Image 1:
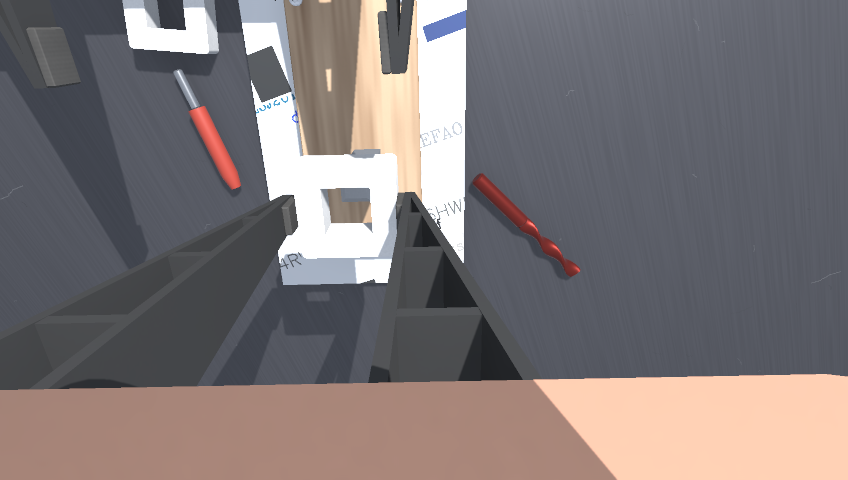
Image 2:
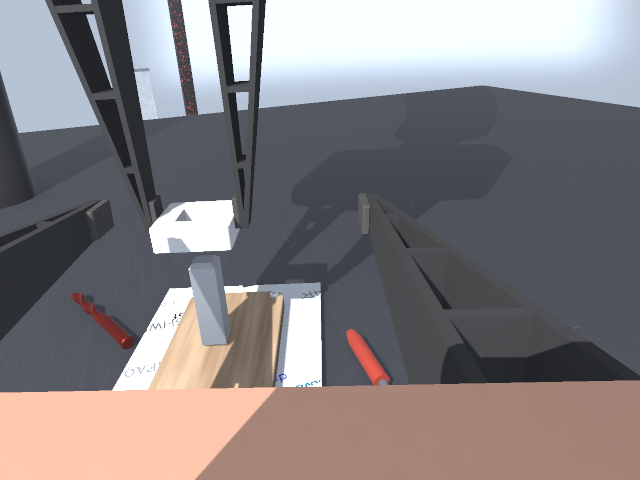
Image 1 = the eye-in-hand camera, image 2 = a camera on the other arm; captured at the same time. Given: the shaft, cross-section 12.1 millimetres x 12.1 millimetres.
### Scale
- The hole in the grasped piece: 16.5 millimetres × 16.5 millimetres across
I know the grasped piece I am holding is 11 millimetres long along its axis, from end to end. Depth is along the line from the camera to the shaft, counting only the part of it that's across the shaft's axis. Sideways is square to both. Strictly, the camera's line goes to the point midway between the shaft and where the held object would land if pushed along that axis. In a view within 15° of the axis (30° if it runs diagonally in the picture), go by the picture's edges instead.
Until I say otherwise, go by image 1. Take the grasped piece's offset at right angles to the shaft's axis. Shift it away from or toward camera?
Toward
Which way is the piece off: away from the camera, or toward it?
away
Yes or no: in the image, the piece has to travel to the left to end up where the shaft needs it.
Yes
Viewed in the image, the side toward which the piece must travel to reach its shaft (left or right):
Left
